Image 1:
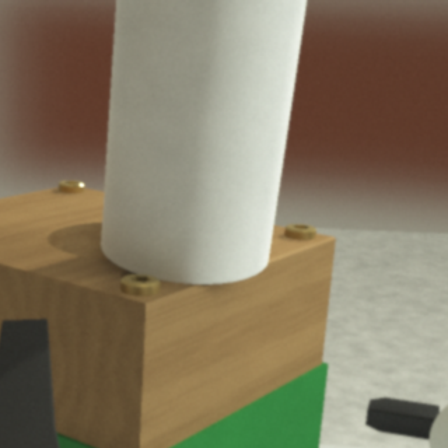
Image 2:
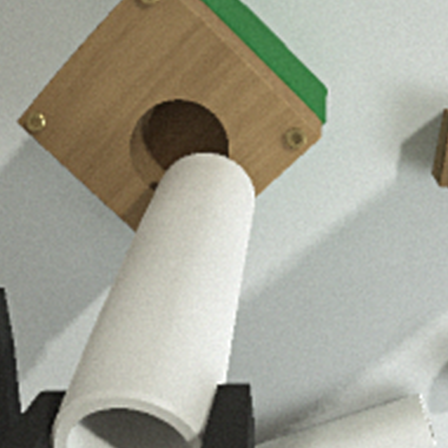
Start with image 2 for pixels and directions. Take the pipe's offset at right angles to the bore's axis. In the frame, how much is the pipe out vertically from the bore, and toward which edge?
16.0 mm, toward the bottom edge
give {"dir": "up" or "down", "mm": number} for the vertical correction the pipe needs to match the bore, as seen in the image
{"dir": "up", "mm": 16.0}
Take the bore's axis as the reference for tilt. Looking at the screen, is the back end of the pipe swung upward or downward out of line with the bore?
downward
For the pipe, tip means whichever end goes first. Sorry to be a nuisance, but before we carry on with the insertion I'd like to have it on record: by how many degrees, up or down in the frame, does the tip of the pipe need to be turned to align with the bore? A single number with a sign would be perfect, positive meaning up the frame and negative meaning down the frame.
-7°
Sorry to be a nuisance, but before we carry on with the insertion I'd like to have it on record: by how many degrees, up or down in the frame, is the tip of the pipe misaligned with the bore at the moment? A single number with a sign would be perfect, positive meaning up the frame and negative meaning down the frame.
+7°
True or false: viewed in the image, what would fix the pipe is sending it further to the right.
False
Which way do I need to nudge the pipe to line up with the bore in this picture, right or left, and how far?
Left, 8.0 mm
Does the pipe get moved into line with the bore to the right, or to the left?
left
